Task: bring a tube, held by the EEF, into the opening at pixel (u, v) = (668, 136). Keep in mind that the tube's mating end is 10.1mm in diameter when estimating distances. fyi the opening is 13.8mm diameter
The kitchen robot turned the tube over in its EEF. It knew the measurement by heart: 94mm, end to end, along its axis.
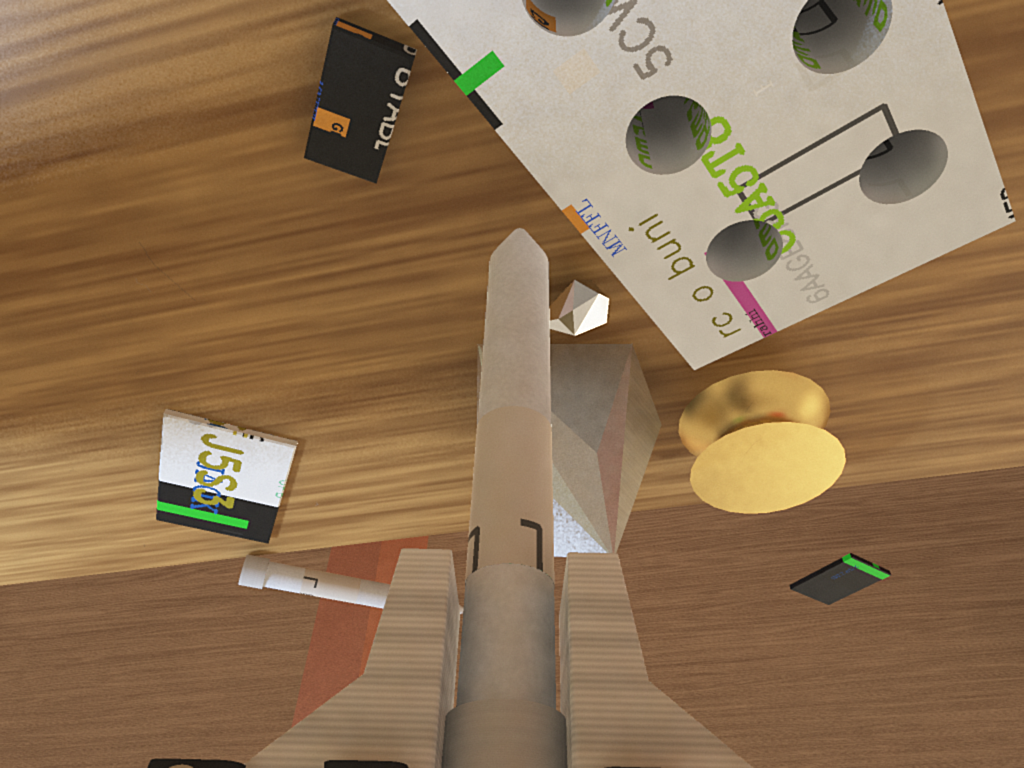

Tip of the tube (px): (519, 234)
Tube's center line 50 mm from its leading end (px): (513, 452)
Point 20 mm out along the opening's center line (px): (685, 204)
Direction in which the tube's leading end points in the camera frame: [0.02, -0.72, 0.70]
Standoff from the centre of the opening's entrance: 1 mm
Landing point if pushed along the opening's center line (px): (519, 230)

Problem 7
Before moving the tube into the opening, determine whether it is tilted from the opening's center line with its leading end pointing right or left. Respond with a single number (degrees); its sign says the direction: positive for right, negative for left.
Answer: 0

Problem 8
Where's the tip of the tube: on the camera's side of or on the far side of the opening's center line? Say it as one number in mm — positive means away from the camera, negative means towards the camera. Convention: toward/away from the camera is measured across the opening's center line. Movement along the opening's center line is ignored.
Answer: +14
